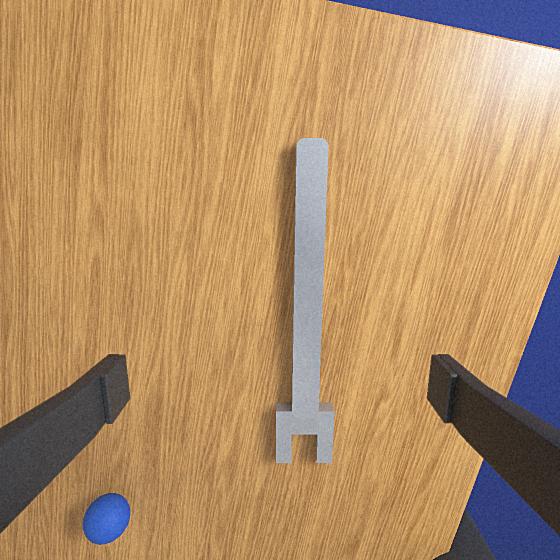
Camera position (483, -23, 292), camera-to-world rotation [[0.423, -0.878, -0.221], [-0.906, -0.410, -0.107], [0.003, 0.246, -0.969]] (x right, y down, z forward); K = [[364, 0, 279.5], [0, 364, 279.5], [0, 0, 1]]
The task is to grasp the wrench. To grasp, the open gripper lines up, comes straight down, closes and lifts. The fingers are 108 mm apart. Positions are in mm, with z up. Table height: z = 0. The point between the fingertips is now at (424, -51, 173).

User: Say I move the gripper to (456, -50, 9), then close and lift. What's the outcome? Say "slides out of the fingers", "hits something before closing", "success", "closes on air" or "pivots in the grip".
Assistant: pivots in the grip

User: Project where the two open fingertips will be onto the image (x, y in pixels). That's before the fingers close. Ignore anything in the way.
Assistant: (225, 234) and (364, 235)

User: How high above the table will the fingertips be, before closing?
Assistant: 9 mm
